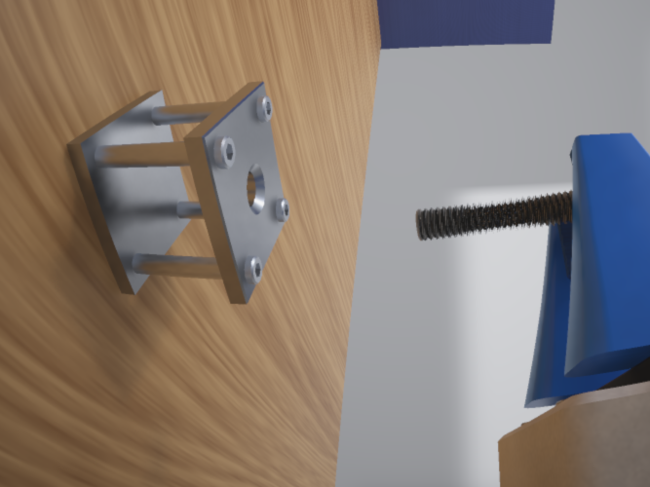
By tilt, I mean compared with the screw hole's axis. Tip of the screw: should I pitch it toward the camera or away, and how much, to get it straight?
Toward, 8.0°
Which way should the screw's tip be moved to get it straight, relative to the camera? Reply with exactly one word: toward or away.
toward
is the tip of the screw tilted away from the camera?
yes
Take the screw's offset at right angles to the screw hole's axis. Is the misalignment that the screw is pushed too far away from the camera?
Yes
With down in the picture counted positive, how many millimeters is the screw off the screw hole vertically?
9.2 mm
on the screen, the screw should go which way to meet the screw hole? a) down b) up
b
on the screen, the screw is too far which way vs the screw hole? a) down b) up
a
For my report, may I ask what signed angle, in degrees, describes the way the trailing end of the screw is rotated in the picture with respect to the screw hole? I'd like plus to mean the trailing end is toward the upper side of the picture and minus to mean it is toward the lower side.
+4.3°
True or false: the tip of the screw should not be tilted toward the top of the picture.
False
